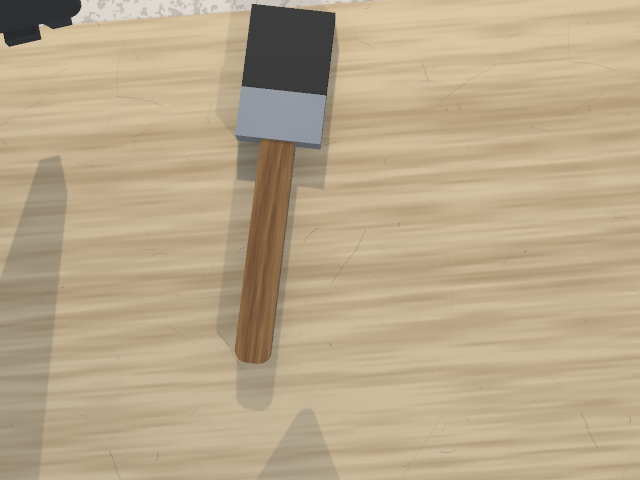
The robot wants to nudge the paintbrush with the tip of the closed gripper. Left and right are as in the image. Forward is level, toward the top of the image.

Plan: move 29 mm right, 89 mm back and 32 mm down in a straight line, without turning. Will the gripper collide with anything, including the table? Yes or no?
No
